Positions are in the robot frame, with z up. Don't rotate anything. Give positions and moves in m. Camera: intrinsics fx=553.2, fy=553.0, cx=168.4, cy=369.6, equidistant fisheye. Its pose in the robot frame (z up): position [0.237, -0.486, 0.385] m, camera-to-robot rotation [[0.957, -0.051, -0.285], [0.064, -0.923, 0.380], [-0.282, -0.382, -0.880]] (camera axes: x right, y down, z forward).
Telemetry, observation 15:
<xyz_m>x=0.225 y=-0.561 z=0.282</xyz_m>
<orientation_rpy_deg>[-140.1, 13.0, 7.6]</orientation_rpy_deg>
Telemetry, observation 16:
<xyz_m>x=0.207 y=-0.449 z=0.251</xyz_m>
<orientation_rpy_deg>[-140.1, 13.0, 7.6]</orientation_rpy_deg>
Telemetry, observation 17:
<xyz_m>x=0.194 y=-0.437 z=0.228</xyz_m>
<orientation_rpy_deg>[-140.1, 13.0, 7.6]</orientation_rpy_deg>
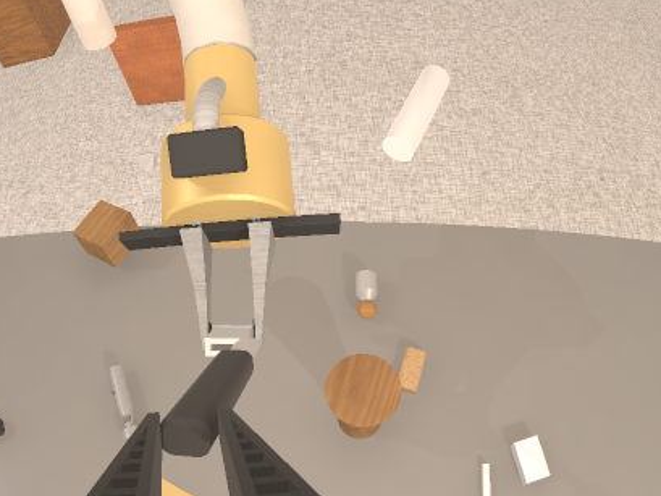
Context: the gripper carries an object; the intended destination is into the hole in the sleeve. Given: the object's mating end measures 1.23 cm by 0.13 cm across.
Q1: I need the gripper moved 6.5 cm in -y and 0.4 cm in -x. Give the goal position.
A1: x=0.190 y=-0.502 z=0.228
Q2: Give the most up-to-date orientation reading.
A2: [-140.1, 13.0, 7.6]
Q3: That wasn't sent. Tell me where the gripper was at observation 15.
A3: x=0.225 y=-0.561 z=0.282
